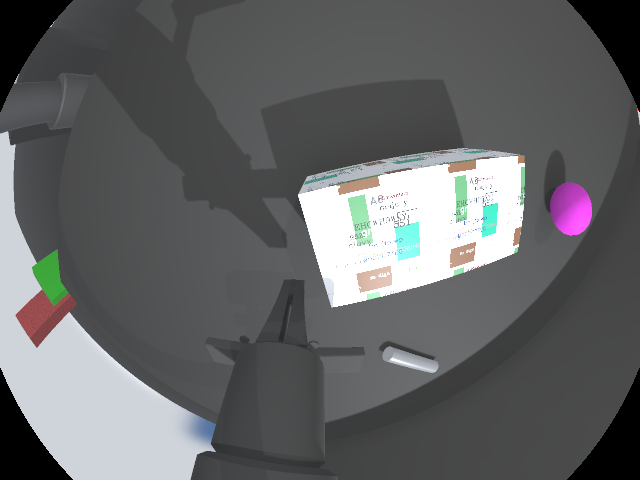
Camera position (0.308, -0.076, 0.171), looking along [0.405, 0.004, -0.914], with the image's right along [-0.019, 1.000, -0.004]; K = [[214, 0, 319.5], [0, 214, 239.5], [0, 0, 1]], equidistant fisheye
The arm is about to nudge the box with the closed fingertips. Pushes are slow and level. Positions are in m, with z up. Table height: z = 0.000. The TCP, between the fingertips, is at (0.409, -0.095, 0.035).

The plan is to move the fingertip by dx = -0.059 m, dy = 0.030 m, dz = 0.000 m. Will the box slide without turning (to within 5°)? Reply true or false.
false

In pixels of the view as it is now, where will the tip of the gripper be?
(336, 215)

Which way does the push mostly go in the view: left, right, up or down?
up
